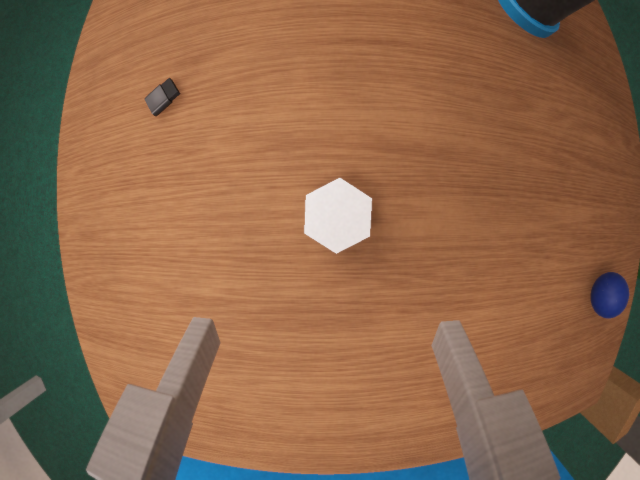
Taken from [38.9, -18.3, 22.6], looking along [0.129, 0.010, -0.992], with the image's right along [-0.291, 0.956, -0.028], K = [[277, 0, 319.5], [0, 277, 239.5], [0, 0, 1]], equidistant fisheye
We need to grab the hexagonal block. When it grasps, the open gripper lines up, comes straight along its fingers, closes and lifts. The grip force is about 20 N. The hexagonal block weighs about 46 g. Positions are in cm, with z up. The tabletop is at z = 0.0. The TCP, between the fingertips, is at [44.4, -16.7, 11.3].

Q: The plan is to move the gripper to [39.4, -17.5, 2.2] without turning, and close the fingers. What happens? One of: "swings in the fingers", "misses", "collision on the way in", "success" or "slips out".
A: success
